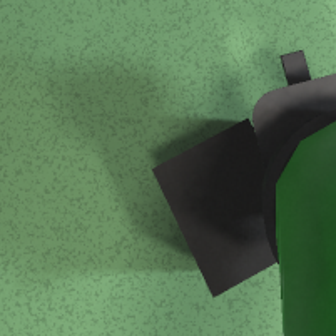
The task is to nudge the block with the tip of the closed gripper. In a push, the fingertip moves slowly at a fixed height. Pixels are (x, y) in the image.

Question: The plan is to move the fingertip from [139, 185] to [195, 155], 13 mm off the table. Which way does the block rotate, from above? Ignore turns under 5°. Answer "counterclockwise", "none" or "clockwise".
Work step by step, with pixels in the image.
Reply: In the image, it goes mostly right.
The center of mass is at [233, 199]. Projected to the push's height, it's at [234, 195].
The push's line passes above the center of mass.
Pushing right, above the center of mass, turns it clockwise.
Answer: clockwise
